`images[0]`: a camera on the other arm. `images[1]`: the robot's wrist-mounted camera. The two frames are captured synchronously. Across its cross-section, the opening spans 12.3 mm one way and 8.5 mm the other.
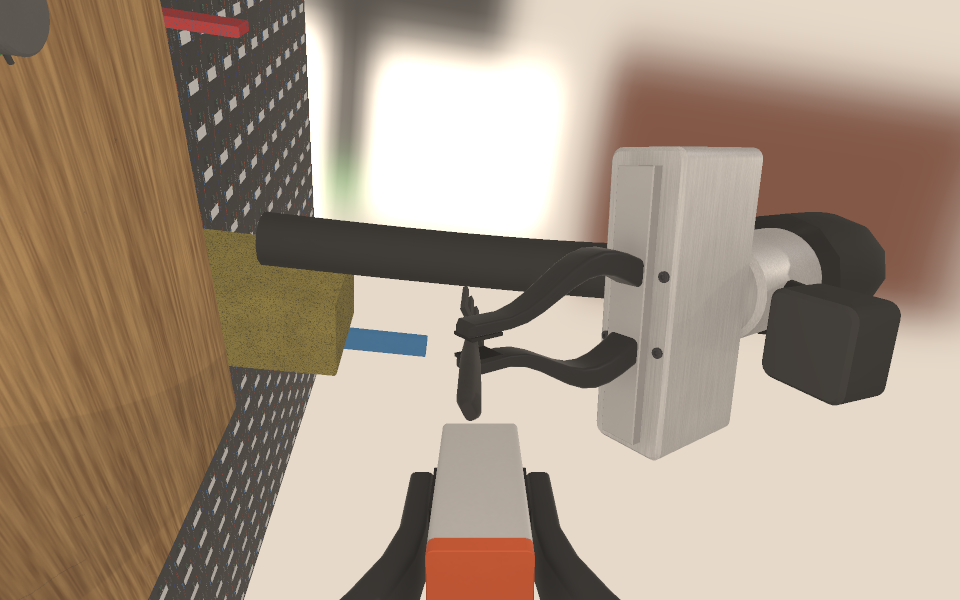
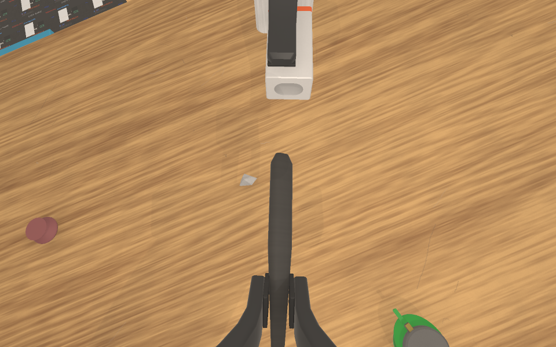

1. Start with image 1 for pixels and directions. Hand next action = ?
Roll the held fork handle 25 deg counterclockwise, as seen from its tail end. Shift the held fork handle 3.0 mm right and 2.4 mm towards the camera. Then guide it straight in.
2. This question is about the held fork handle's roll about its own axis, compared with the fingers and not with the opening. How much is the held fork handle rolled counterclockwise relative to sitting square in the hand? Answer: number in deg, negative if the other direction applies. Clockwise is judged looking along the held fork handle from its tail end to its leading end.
-25
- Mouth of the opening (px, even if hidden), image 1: (479, 463)
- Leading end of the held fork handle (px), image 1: (468, 412)
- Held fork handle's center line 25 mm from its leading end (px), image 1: (470, 375)
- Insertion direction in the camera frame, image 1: [0.00, 0.26, -0.97]
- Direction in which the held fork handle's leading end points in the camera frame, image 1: [0.00, 0.26, -0.97]
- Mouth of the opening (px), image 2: (288, 89)
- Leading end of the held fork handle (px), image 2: (281, 154)
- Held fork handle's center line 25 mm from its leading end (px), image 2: (280, 215)
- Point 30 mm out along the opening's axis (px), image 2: (287, 153)
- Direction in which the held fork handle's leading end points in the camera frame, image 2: [0.02, -0.94, 0.35]
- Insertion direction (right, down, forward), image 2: [0.02, -0.94, 0.35]
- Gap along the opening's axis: 29.3 mm
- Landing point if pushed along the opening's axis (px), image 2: (283, 93)
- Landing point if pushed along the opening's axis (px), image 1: (465, 473)
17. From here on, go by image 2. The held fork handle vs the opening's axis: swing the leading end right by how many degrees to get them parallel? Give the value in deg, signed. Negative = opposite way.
0
